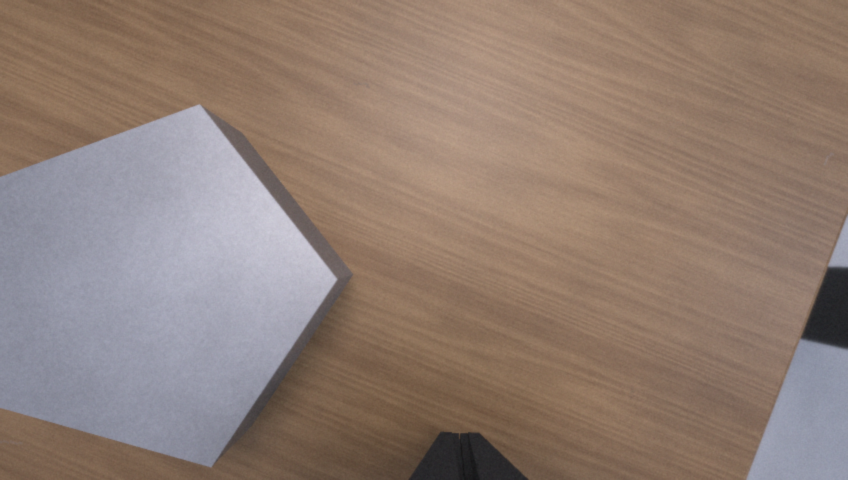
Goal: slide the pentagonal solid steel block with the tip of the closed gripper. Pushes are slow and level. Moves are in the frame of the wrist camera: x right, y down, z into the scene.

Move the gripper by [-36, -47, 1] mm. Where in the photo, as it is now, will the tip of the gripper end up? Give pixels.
[310, 244]

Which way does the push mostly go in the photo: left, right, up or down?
up

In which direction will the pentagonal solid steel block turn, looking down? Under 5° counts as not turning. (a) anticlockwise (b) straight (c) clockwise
a
